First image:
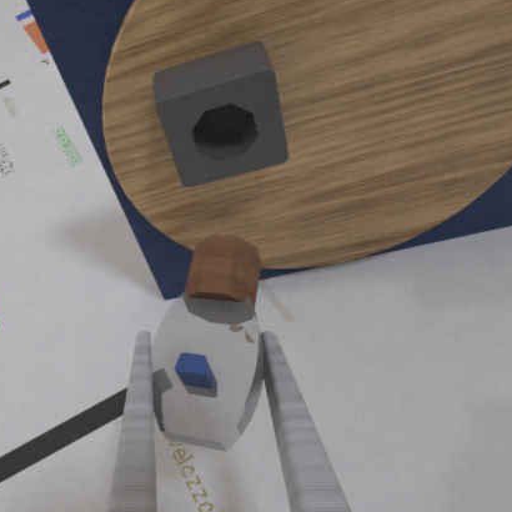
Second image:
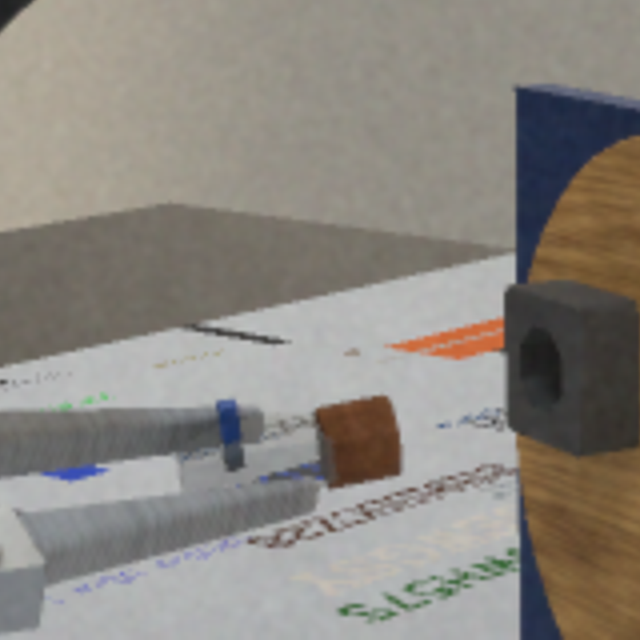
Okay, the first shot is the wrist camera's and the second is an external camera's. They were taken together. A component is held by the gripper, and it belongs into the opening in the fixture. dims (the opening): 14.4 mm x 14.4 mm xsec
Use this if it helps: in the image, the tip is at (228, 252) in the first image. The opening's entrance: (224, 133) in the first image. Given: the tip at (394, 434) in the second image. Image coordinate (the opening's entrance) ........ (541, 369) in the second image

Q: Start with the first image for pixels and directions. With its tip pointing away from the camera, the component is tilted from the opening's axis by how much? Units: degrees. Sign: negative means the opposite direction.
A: -9
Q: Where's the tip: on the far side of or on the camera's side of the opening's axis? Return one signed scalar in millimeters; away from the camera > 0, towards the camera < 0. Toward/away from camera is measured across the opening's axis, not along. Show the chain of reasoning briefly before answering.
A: The first image: tip at (228, 252), opening at (224, 133)
The second image: tip at (394, 434), opening at (541, 369)
Let g be the gap along the axis, d the offset away from the first image's camera, and s the offset to the right in the first image
s ≈ -4.2 mm
In the first image it looks 23.3 mm out along the axis: 0.57 g + 0.82 d + 0.02 s = 23.3
In the second image it looks 27.1 mm out along the axis: 0.86 g + 0.15 d - 0.49 s = 27.1
Solving: g = 27.5 mm, d = 9.4 mm
Final answer: 9.4
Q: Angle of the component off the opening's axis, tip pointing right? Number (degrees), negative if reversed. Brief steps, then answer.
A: Tip at (228, 252)
30 mm back along its center line: (202, 394)
If it were straight, that would be at (252, 382)
The difference has a component of 54.1 px left
At about 5.91 px/mm, that's 54.1 / 5.91 = 9.2 mm
Its rear end leans asin(9.2 / 30) = 18° that way, so its tip points right
Final answer: 18
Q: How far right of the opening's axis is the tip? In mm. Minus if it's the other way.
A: -4.2
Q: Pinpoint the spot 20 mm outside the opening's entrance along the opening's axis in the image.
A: (237, 190)
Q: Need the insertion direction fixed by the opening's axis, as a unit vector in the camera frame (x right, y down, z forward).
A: [0.00, -0.70, 0.72]
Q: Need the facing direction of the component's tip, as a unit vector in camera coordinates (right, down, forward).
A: [0.25, -0.82, 0.51]
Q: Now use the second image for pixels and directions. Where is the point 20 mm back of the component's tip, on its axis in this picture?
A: (283, 456)
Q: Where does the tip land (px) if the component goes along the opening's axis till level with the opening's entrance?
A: (527, 416)
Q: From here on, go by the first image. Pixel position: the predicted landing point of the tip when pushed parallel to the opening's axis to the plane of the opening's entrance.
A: (213, 169)
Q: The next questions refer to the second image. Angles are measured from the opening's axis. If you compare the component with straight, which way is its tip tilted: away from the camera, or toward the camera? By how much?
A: Toward the camera, 20 degrees
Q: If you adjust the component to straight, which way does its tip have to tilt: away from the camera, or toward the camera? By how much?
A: Away from the camera, 20 degrees
